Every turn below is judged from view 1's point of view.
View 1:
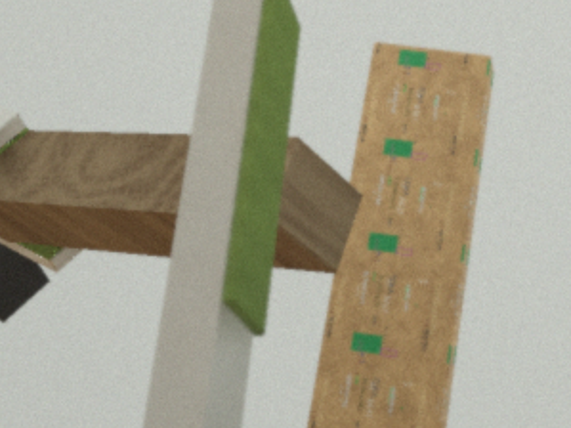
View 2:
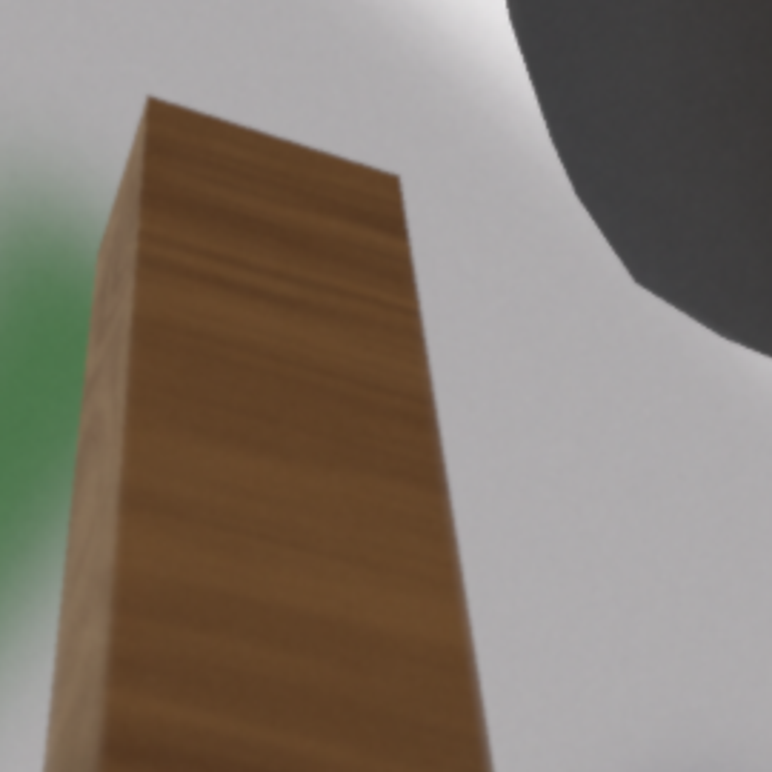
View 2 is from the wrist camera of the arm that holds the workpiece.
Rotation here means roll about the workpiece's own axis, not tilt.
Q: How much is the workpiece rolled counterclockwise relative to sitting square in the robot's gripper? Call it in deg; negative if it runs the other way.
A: +19
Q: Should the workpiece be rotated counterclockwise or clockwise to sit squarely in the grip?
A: clockwise
